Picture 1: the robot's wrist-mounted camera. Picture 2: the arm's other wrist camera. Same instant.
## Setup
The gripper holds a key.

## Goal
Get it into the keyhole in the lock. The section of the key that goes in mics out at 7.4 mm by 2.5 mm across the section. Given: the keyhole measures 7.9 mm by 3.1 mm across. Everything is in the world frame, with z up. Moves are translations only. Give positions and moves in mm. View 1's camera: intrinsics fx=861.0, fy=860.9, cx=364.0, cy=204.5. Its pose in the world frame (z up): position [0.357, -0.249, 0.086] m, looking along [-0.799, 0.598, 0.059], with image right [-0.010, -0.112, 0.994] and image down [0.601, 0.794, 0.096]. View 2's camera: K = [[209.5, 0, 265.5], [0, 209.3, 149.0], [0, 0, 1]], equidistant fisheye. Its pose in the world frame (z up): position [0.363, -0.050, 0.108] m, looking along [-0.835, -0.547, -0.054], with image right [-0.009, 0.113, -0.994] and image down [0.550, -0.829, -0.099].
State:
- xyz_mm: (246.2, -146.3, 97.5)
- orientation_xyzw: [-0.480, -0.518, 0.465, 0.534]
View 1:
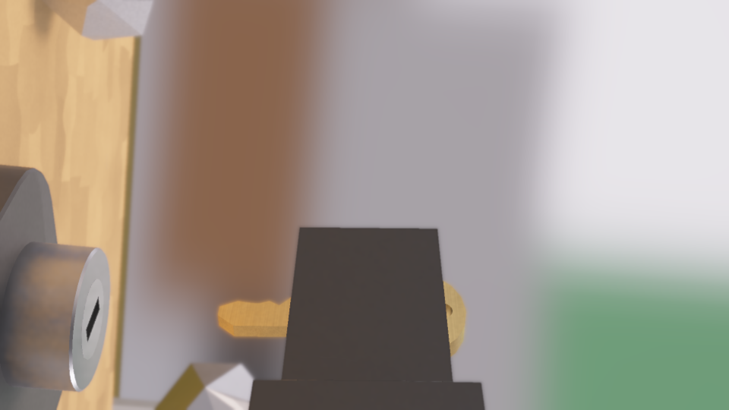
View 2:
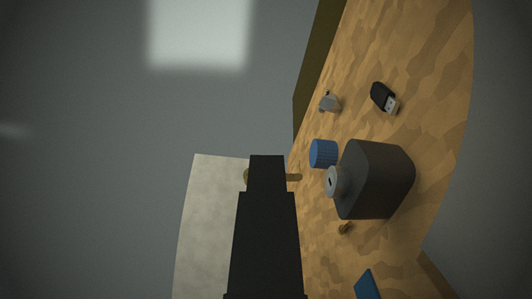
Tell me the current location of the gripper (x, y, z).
(246.2, -146.3, 97.5)

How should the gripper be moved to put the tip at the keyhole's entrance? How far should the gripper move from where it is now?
(3.3, 0.0, -20.4)

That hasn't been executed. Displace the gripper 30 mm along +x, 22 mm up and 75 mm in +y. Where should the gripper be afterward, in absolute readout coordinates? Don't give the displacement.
(276.2, -71.3, 119.5)
